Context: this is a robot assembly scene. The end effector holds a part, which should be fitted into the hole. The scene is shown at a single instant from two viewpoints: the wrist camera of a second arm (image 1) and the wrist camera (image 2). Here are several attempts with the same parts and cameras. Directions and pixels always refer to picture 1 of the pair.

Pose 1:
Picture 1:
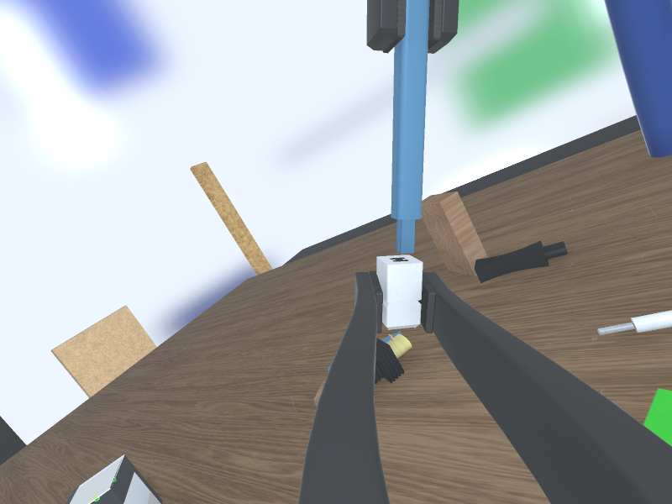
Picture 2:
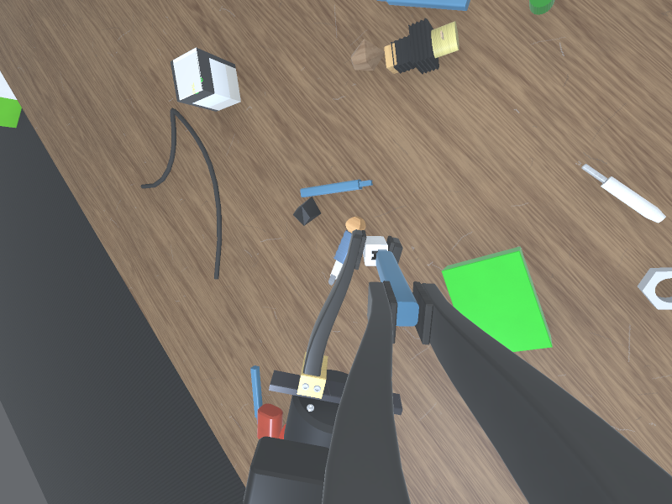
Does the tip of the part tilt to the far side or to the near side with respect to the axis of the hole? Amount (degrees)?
0.0°
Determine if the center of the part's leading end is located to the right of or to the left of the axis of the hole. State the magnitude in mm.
Right, 2.0 mm
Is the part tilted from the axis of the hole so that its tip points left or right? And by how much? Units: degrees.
0.0°
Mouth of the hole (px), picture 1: (399, 259)

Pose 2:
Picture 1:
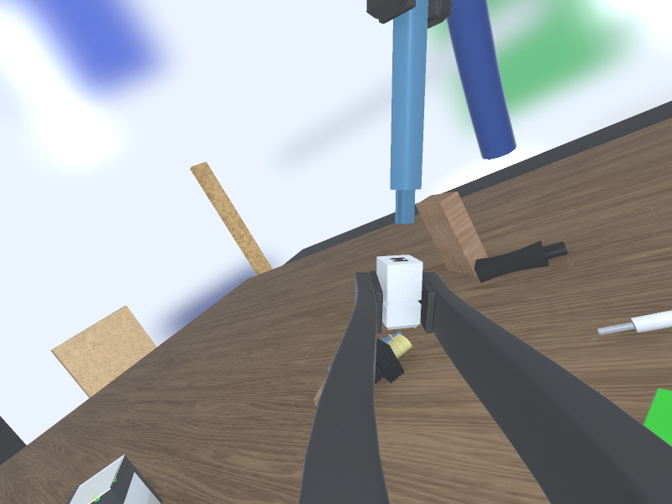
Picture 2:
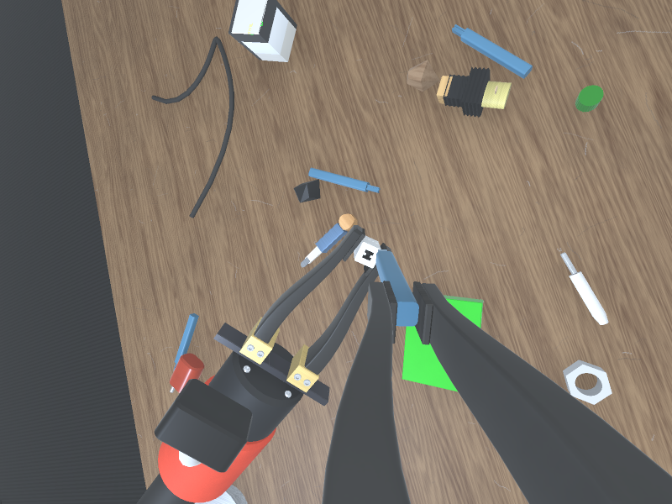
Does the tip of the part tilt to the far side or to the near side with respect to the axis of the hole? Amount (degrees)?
0.0°
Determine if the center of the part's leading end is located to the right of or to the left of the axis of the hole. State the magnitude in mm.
Right, 1.6 mm
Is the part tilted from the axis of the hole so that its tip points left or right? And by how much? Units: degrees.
0.0°
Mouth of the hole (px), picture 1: (399, 259)
